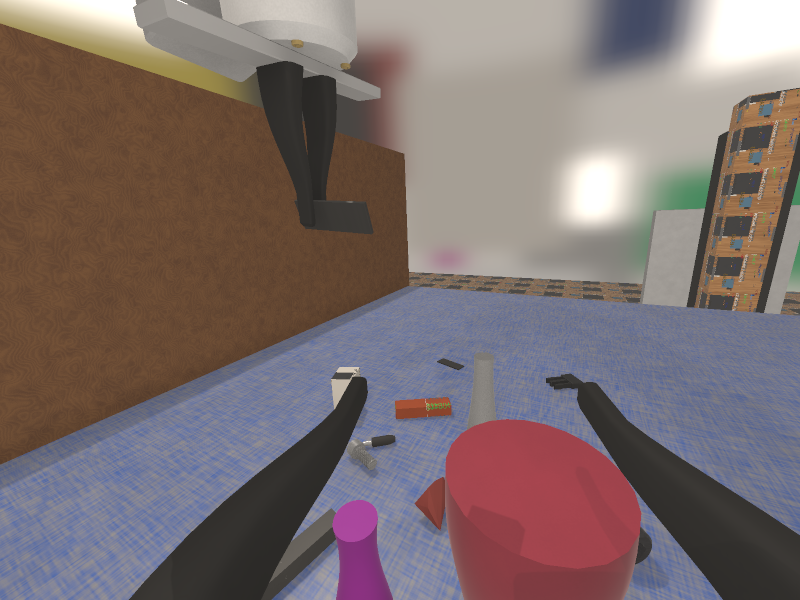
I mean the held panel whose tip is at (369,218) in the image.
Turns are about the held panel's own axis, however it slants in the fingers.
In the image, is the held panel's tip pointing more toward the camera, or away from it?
toward
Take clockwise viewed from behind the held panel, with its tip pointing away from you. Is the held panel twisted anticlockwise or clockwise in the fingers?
clockwise
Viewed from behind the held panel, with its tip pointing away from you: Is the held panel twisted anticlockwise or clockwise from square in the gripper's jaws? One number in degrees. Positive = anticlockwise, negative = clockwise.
-20
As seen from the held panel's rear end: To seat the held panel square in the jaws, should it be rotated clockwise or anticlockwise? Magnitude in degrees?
20 degrees anticlockwise
